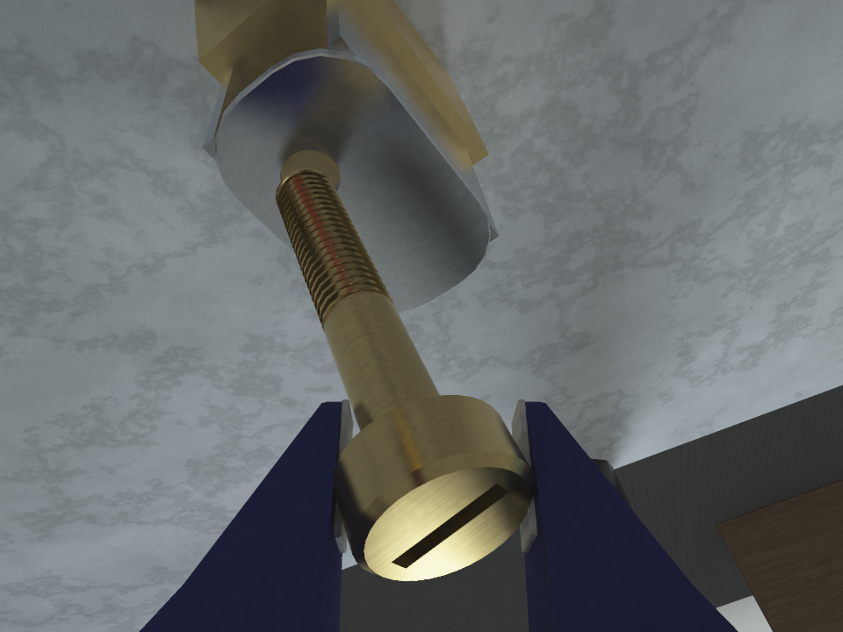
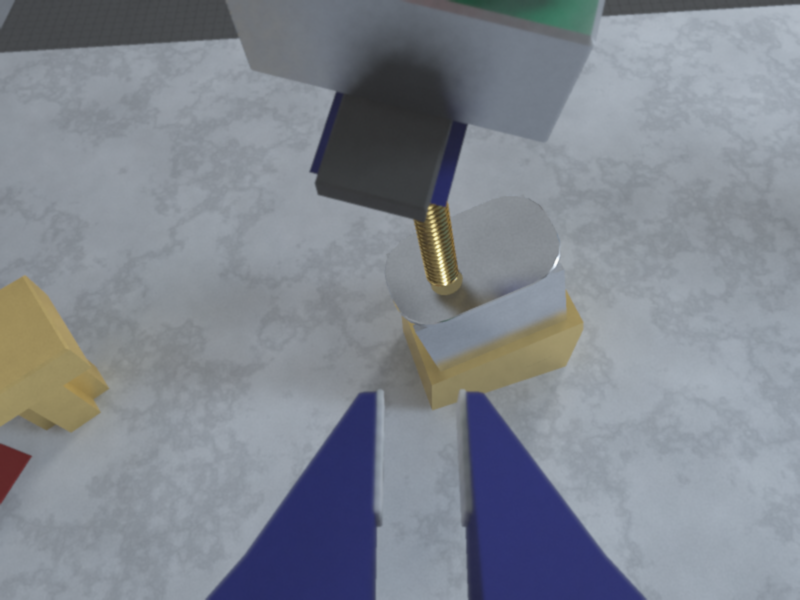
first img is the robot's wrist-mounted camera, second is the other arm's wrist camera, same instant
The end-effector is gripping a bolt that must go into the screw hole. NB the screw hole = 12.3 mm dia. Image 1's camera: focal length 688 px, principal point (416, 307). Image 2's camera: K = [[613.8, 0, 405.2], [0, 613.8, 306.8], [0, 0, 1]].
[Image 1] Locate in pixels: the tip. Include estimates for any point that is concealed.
(305, 194)
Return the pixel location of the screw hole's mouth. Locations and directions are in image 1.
(310, 177)
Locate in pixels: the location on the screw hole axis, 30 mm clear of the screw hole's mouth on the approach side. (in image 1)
(308, 260)
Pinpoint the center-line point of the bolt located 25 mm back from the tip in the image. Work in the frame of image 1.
(335, 264)
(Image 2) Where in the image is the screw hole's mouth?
(445, 279)
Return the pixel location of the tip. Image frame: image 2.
(442, 274)
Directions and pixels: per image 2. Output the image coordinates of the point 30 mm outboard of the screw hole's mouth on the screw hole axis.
(427, 237)
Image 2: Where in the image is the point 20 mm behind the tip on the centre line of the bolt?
(435, 235)
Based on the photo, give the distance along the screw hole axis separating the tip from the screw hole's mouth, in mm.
6.3
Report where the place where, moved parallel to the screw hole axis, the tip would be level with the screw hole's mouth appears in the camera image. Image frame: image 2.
(445, 282)
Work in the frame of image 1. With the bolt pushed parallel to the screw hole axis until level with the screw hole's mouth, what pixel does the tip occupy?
(305, 179)
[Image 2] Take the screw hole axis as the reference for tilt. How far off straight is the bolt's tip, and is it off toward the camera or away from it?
10°, toward the camera
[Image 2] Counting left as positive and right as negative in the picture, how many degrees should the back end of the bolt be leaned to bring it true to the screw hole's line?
8°
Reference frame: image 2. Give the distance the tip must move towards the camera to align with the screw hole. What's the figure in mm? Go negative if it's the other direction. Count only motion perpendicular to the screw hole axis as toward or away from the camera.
-1.0
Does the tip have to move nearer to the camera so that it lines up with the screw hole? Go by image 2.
No
